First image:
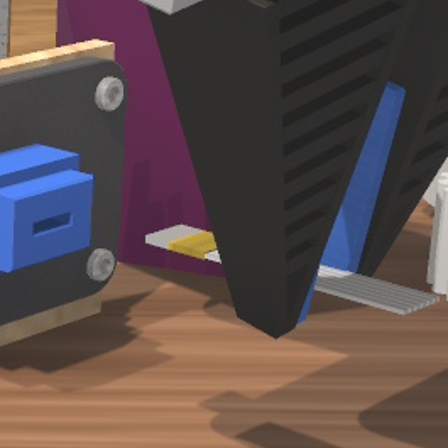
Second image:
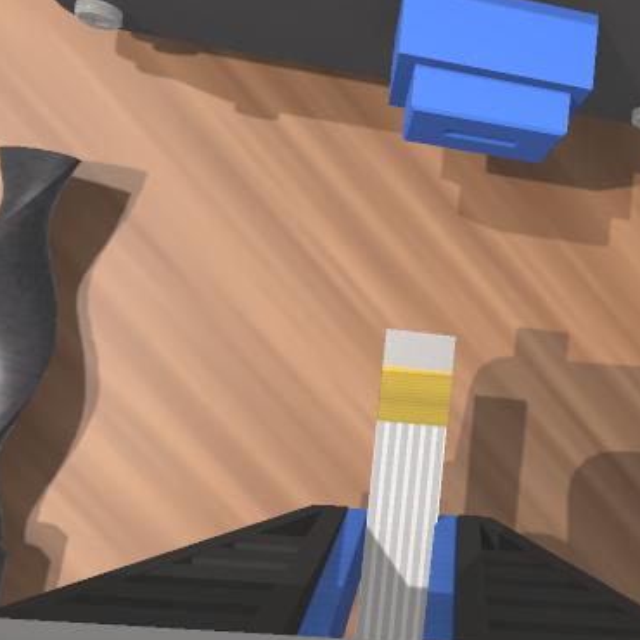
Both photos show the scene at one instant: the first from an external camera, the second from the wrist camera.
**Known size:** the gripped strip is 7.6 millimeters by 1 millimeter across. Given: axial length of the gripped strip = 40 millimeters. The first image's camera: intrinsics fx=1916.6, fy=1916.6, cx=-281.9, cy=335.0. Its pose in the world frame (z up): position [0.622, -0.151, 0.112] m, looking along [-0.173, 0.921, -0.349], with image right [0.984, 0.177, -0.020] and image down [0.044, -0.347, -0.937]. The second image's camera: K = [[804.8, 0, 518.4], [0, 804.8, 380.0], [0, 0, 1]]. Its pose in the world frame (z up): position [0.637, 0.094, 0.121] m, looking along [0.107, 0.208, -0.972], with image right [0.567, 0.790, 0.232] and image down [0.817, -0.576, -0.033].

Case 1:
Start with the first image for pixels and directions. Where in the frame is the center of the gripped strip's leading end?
x=163, y=233
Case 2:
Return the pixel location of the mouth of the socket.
x=53, y=224
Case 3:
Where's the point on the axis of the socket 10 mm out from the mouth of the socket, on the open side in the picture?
x=104, y=239
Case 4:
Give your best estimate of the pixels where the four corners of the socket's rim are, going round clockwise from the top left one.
x=34, y=224, x=71, y=213, x=71, y=224, x=33, y=235
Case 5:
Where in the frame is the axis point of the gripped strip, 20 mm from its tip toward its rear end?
x=285, y=267
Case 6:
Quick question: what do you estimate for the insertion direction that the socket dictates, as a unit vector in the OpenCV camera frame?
[-0.63, -0.26, 0.73]
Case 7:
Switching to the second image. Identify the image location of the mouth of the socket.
x=481, y=138
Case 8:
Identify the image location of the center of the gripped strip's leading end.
x=421, y=333
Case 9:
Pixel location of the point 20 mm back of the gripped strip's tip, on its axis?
x=402, y=515
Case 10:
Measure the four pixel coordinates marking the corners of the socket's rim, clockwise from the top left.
x=448, y=130, x=516, y=141, x=513, y=146, x=445, y=135
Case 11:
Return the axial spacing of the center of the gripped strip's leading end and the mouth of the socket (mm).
24.7
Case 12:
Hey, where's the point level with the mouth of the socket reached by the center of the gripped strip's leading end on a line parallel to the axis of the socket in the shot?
x=442, y=114
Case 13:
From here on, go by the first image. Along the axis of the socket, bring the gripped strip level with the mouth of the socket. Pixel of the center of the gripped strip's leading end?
x=29, y=196
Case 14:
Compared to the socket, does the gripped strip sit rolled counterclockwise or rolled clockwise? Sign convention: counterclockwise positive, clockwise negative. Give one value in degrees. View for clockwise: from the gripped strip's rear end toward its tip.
0
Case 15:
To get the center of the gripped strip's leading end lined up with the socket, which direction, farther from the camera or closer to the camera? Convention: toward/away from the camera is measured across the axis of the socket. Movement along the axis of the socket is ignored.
farther
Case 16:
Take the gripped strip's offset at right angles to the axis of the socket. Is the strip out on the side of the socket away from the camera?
No
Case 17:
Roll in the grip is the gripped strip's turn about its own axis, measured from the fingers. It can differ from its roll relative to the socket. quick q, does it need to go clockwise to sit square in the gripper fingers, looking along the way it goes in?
no
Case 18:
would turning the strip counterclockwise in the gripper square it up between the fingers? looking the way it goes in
yes
